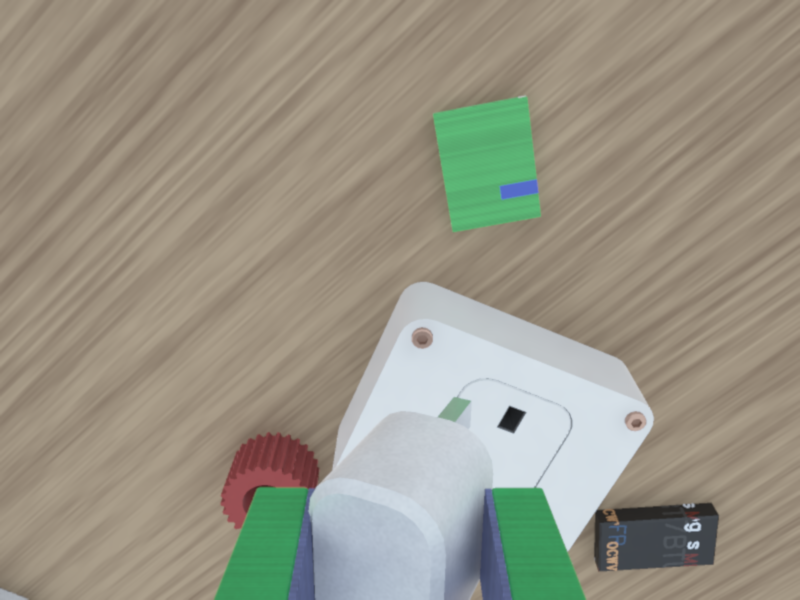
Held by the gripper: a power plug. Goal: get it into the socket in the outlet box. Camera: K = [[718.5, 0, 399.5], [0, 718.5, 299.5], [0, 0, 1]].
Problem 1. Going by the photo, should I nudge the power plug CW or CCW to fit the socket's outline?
Nudge it 23° CW.
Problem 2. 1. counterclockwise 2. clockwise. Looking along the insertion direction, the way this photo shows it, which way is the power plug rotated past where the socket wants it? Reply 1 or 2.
1
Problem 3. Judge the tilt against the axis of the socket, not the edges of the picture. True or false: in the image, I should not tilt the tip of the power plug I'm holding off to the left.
False
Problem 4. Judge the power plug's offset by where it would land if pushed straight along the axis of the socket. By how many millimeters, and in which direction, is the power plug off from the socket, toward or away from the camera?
24 mm toward the camera
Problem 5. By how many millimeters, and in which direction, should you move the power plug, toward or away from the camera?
24 mm away from the camera
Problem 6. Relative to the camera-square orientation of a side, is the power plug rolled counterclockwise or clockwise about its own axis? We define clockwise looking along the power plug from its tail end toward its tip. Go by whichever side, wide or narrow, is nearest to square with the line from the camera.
counterclockwise
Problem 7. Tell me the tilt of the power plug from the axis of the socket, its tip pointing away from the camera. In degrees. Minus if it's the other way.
7
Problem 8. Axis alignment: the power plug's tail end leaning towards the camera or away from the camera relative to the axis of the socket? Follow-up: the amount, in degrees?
7° towards
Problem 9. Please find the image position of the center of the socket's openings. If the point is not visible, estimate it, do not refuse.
[493, 451]
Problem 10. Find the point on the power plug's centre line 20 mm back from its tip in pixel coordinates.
[425, 506]
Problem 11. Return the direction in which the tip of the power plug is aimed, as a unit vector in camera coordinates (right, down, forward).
[0.42, -0.32, 0.85]
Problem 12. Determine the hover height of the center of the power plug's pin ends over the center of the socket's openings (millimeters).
33
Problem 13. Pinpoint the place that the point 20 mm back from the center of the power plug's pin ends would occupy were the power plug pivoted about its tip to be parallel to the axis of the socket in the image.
[468, 517]
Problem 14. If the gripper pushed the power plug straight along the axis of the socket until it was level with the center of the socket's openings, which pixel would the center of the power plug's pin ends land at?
[452, 378]
